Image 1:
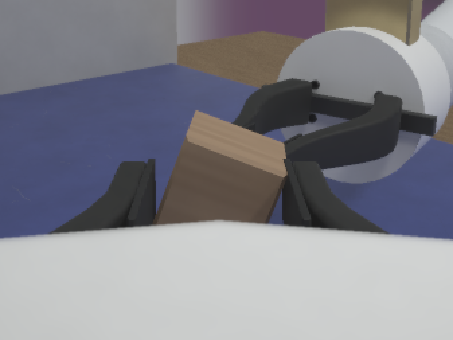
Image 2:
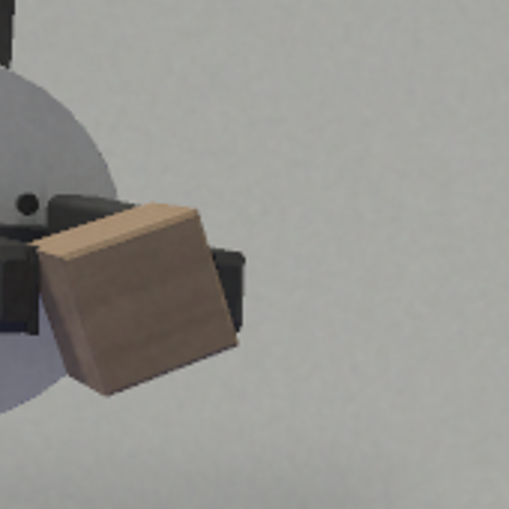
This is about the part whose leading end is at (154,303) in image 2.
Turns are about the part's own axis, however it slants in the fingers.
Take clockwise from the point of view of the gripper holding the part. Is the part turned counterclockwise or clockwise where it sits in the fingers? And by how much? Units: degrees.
clockwise, 21°
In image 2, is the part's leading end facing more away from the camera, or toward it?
toward
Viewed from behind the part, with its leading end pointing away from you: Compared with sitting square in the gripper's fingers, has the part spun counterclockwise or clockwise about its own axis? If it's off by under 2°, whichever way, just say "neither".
clockwise
